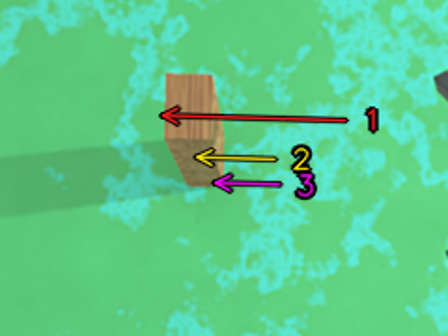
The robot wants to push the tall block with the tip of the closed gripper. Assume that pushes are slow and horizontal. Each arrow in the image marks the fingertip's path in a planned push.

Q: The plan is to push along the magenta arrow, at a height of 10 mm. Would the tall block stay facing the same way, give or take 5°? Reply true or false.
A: false
